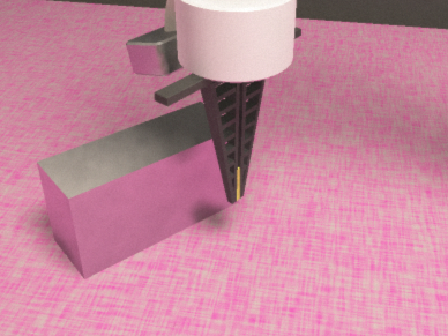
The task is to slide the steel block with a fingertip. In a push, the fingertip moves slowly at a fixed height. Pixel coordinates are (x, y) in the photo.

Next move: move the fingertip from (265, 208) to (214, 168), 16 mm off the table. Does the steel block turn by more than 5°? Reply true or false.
true

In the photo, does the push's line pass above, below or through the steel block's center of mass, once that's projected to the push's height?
Above it

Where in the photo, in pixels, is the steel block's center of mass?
(146, 183)

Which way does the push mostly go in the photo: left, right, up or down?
left
